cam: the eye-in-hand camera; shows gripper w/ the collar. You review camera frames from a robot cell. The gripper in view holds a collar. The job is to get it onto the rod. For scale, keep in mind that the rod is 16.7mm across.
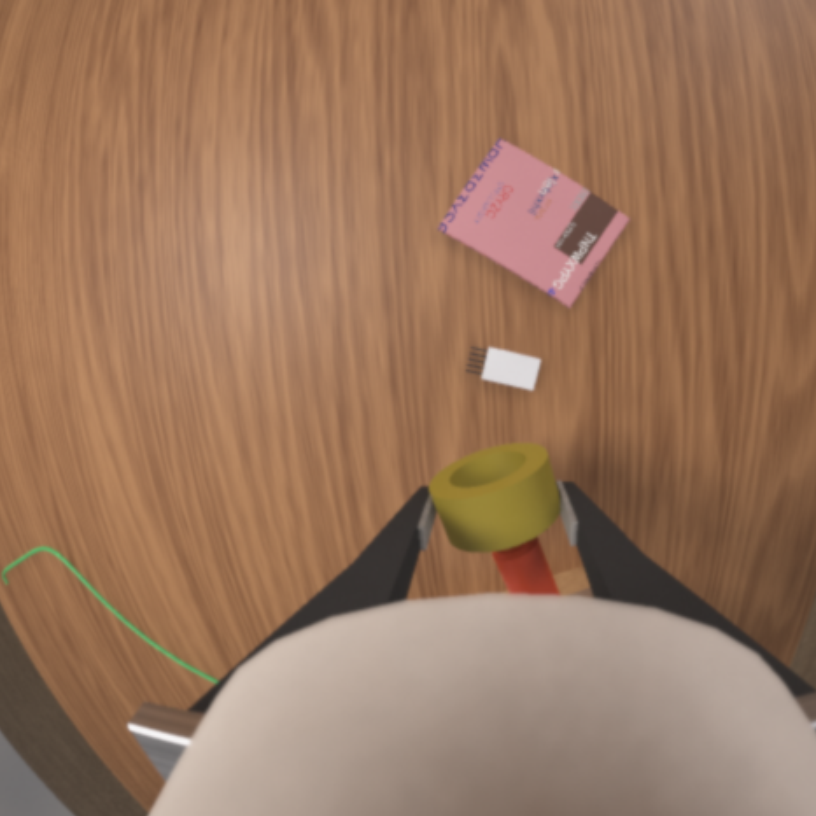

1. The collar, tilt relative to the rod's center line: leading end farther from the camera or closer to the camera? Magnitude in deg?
farther, 1.9°
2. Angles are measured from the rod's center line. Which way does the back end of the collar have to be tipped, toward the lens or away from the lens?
Away from the lens
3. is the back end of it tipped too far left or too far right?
right
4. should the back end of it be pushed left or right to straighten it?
left
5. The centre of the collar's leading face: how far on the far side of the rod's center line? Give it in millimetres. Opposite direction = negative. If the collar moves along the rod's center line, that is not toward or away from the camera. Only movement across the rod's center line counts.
0
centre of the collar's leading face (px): (503, 519)
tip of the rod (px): (513, 542)
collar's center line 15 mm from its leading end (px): (490, 478)
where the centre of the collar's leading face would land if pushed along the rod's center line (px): (513, 541)
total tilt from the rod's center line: 4.6°
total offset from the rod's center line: 0 mm
